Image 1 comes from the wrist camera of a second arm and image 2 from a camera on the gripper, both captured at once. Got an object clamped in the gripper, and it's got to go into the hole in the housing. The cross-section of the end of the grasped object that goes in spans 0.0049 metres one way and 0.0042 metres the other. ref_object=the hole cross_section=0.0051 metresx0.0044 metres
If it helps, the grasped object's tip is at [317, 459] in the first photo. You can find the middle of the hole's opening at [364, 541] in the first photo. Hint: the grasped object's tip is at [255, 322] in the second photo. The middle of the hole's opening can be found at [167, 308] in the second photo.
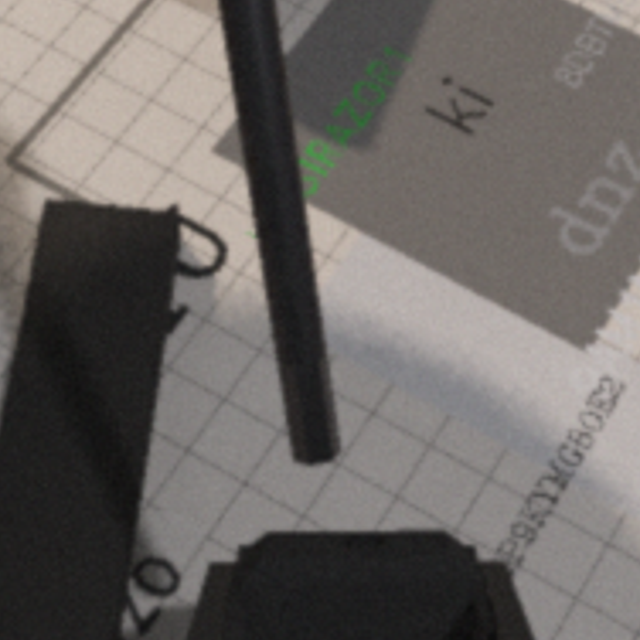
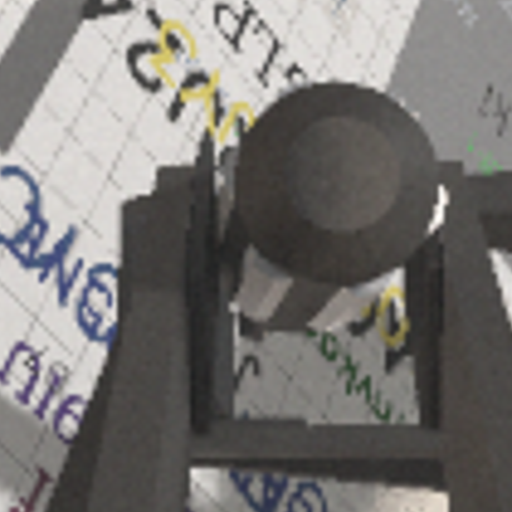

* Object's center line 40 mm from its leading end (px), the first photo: [247, 8]
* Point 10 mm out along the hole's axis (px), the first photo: [364, 449]
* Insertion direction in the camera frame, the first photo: [0.00, 0.94, 0.33]
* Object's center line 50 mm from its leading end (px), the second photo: [287, 267]
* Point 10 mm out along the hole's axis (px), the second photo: [161, 288]
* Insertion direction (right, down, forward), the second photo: [-0.02, 0.29, 0.96]
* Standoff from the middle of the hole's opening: 11.6 mm
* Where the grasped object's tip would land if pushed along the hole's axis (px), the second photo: [257, 344]
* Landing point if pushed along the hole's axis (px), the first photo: [319, 573]
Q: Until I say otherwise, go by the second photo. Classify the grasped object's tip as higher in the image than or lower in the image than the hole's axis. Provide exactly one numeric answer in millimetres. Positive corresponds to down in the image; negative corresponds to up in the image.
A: +4.4
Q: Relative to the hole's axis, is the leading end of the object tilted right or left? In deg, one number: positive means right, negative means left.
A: -5
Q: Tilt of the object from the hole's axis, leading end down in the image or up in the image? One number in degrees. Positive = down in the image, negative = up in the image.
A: -8
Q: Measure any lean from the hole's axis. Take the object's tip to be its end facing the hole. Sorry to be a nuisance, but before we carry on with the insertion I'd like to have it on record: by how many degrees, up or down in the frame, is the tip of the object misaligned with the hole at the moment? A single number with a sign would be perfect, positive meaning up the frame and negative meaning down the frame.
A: +8°
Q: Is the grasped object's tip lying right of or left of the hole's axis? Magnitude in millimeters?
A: Right, 10.9 mm
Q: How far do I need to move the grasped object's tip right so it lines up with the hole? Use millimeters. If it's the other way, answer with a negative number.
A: -10.9
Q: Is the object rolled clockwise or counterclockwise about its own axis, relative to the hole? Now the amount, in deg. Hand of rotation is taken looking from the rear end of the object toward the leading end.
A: Unclear from this view: probably between 4° counterclockwise and 33° counterclockwise. A closer look or another angle would help.
